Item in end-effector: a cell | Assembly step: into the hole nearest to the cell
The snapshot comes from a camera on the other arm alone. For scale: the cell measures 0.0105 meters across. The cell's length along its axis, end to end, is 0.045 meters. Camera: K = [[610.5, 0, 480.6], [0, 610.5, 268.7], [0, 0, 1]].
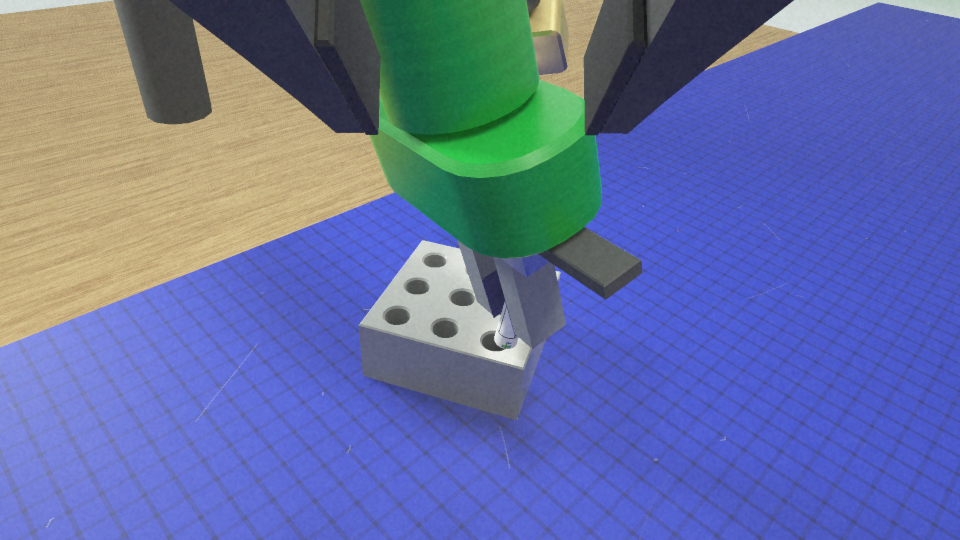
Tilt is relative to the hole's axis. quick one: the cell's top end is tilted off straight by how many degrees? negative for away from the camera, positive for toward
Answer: +6°
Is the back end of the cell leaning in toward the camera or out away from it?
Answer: toward
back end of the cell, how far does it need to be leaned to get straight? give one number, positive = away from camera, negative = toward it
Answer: +6°
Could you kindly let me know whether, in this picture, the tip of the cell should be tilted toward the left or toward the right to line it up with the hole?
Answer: The tip should be tilted toward the right.
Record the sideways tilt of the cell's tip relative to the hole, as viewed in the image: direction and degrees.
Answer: Left, 8°
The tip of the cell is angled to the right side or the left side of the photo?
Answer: It is angled to the left side.
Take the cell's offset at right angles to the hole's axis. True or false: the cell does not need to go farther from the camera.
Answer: False
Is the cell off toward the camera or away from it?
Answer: toward
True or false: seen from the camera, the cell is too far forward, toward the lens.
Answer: True
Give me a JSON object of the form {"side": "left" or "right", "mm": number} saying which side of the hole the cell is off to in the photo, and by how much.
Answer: {"side": "right", "mm": 5}
